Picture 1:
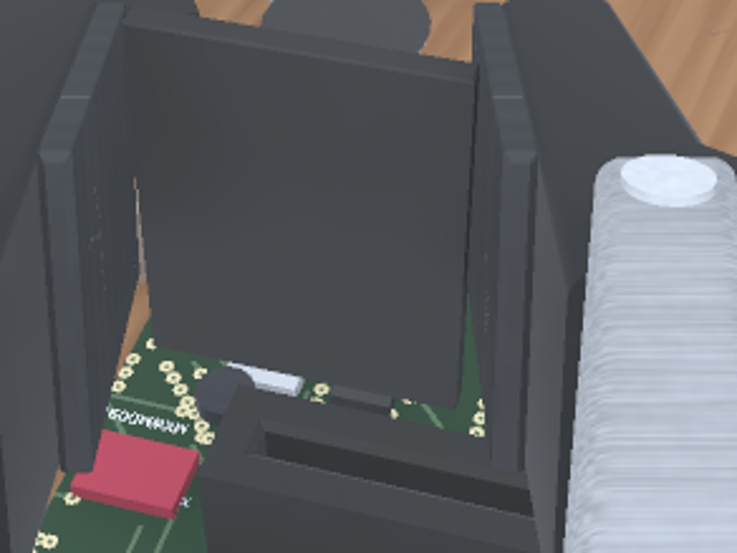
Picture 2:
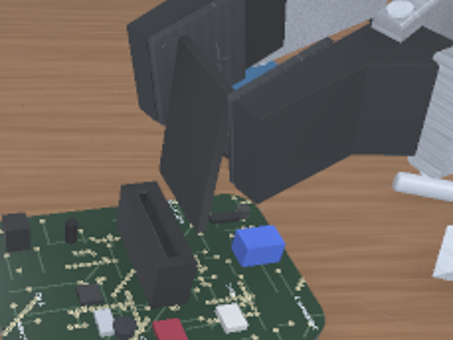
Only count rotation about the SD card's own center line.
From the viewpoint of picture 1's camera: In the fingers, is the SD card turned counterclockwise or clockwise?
Clockwise
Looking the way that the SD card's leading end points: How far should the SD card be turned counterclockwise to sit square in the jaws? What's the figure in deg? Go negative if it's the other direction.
15.2
